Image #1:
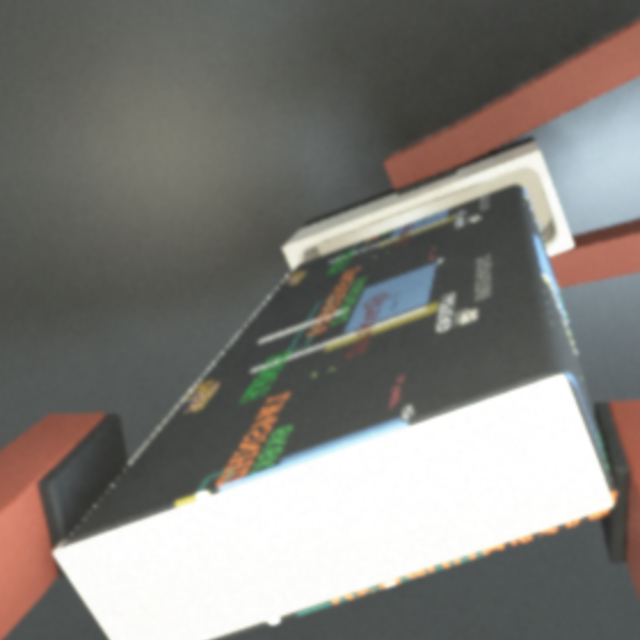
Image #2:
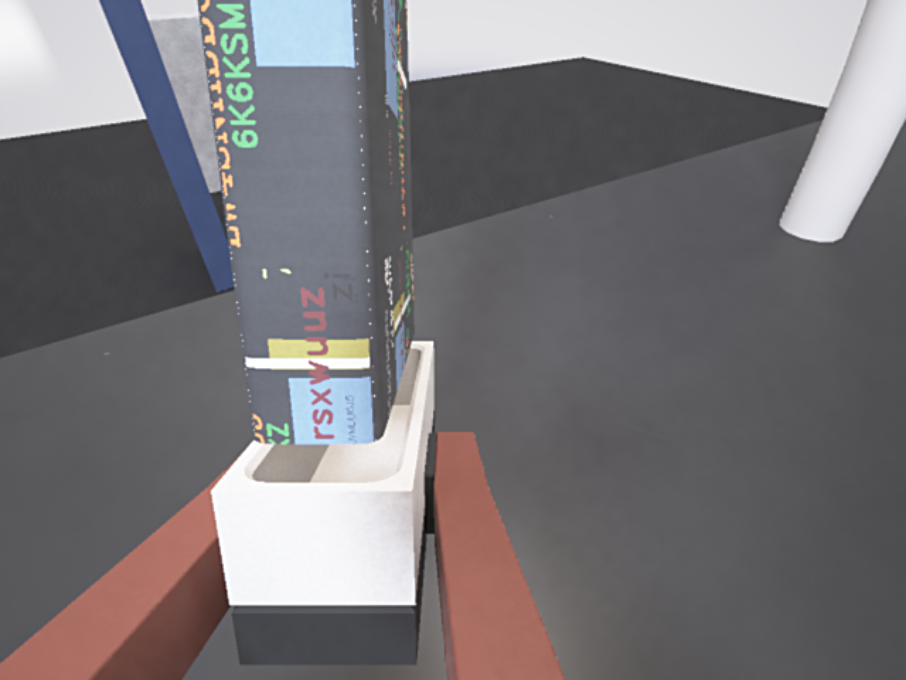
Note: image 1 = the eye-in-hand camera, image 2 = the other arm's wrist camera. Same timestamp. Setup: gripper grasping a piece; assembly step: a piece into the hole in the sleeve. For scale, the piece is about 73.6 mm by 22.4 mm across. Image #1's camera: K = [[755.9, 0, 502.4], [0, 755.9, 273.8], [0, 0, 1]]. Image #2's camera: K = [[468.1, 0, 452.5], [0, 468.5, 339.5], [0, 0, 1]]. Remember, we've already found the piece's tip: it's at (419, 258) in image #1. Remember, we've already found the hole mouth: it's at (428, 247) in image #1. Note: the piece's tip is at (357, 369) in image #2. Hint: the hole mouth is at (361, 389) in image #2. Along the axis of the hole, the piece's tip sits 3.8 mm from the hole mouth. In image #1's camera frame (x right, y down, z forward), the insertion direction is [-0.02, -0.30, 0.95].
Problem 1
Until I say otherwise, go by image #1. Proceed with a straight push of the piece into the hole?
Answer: Not yet. Shift the piece 2 mm right and 3 mm closer to the camera. Then guide it straight in.
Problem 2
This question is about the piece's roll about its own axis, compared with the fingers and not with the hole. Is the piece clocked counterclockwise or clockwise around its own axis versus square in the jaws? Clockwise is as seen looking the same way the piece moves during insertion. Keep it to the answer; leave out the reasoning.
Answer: counterclockwise
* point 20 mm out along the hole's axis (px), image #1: (423, 266)
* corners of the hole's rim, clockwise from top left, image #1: (296, 253), (532, 165), (559, 240), (330, 323)
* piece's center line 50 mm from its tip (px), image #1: (400, 318)
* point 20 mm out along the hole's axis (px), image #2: (357, 307)
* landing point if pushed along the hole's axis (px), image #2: (358, 384)
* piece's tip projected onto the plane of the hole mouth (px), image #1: (420, 255)
